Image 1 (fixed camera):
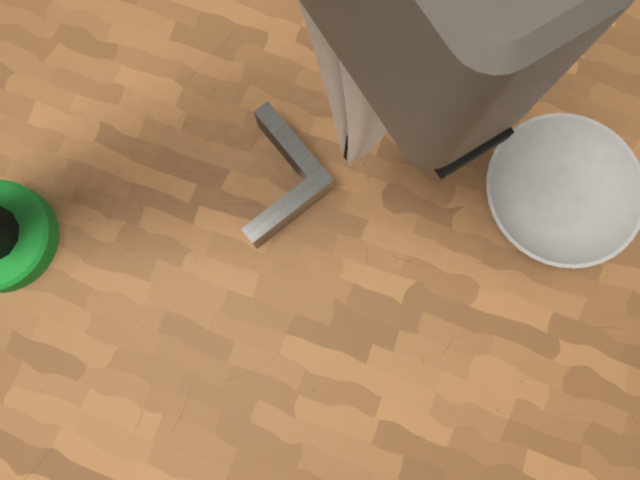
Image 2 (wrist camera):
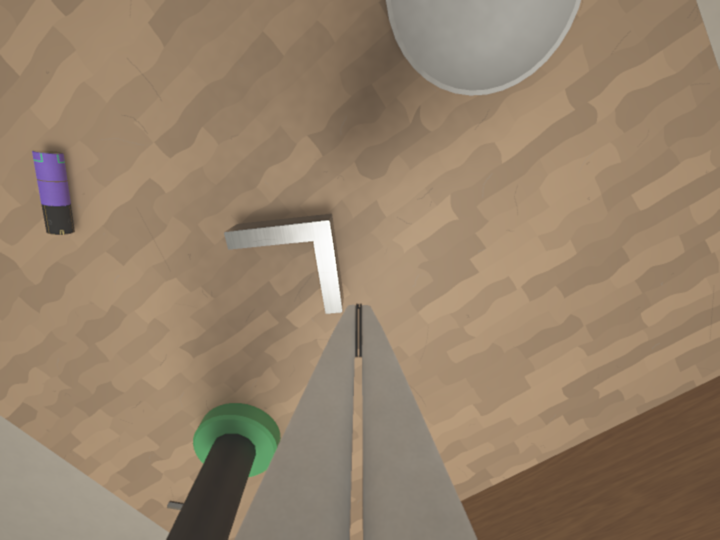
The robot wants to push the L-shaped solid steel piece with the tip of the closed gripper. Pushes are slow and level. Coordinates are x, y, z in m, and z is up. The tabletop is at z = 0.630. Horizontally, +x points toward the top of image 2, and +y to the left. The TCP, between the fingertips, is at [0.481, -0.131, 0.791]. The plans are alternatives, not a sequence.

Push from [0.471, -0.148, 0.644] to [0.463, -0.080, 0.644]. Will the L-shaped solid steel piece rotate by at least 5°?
No

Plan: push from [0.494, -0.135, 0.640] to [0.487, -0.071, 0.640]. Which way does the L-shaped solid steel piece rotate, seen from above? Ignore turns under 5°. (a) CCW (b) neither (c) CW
a

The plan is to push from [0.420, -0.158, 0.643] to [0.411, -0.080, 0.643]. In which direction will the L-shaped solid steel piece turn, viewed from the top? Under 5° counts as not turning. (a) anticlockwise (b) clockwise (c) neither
b
